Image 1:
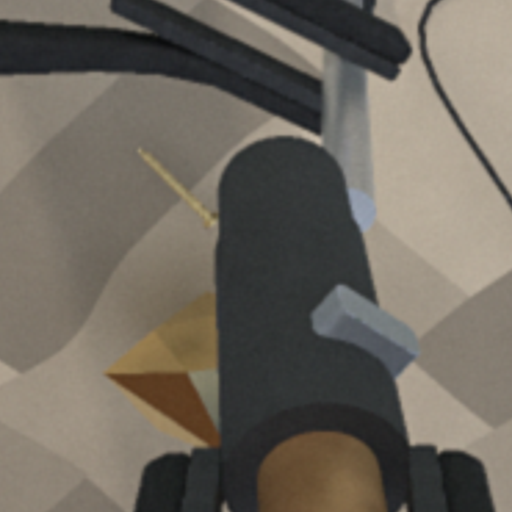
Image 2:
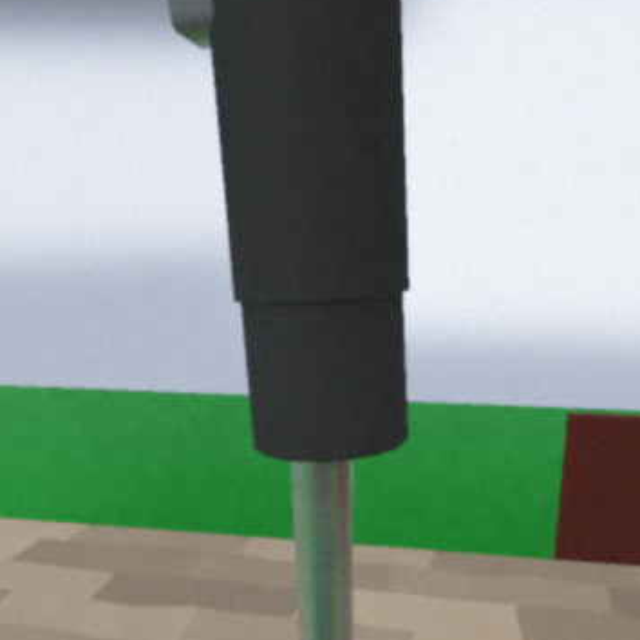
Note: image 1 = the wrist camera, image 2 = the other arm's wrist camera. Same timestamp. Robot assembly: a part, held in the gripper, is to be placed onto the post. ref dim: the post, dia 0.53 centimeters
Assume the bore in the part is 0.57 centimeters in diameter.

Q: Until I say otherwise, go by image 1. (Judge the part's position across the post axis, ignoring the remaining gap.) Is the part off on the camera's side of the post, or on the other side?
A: the camera's side

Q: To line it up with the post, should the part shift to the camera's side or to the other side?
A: the other side

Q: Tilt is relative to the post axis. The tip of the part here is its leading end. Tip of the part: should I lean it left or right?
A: Right.

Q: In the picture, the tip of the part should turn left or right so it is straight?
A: right

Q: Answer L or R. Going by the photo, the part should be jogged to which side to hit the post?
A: R

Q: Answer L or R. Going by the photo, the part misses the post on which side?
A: L
